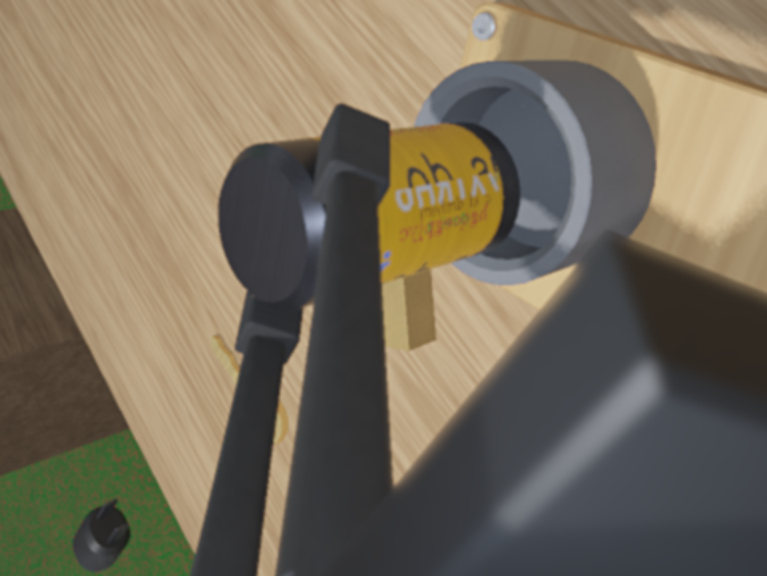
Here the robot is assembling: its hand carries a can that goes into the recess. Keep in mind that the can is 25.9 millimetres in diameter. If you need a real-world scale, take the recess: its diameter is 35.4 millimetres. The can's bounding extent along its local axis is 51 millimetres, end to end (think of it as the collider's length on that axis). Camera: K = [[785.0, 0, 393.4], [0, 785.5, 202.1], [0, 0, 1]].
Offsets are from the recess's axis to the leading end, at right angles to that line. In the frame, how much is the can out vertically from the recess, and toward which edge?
2 mm, toward the bottom edge
